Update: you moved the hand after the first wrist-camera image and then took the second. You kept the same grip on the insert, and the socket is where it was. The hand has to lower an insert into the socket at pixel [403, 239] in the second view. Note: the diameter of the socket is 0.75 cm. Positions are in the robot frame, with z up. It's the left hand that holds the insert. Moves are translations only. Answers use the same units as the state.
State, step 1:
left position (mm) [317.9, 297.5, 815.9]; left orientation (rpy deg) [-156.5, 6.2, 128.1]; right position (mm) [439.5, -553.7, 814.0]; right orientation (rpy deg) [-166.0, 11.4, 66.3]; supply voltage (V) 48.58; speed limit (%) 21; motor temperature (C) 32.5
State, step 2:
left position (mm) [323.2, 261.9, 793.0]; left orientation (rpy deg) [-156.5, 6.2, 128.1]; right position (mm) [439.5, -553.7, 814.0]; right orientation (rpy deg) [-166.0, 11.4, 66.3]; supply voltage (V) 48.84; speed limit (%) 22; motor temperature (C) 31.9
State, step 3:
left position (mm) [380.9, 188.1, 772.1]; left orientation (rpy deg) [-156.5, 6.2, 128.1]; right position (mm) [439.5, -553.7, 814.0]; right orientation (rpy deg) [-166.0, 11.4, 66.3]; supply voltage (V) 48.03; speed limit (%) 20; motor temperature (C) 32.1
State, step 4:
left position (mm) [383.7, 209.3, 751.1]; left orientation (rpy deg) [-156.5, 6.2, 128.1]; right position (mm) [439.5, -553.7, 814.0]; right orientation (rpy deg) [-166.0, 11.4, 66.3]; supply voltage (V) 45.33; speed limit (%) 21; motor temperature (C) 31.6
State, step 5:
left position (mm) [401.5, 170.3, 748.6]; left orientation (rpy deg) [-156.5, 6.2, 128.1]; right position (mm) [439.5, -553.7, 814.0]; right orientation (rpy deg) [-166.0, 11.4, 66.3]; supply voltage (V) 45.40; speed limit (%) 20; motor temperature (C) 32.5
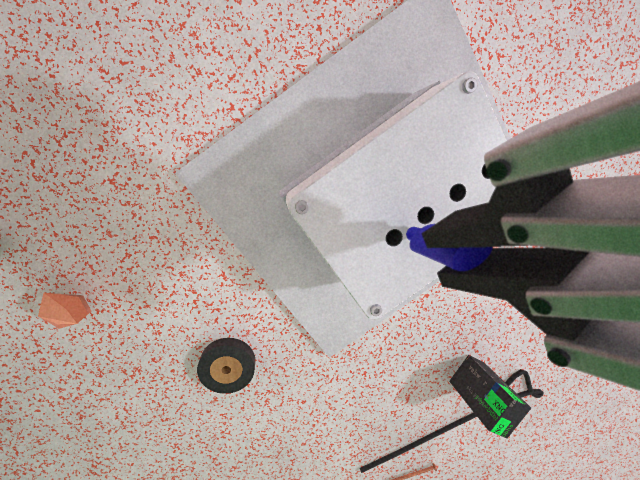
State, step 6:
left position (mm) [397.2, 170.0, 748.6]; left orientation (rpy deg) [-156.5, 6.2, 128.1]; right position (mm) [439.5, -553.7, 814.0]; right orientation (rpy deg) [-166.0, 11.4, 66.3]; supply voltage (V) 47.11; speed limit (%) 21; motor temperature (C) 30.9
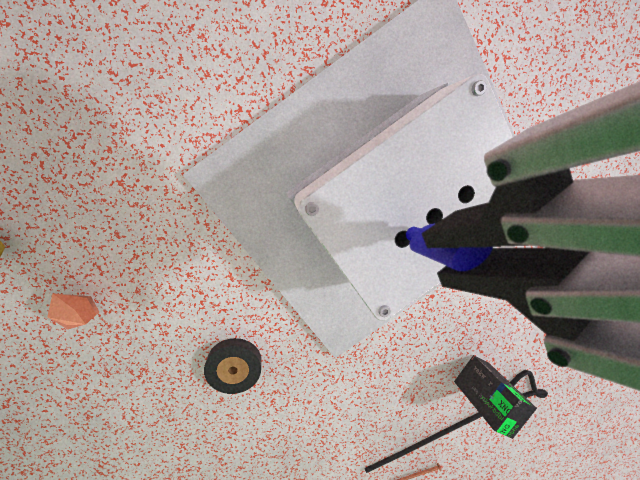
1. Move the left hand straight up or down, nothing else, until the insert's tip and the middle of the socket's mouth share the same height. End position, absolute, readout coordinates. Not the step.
[397.2, 170.0, 745.6]

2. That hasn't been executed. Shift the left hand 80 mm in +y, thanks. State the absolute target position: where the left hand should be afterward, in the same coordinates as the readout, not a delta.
[397.2, 250.0, 748.6]
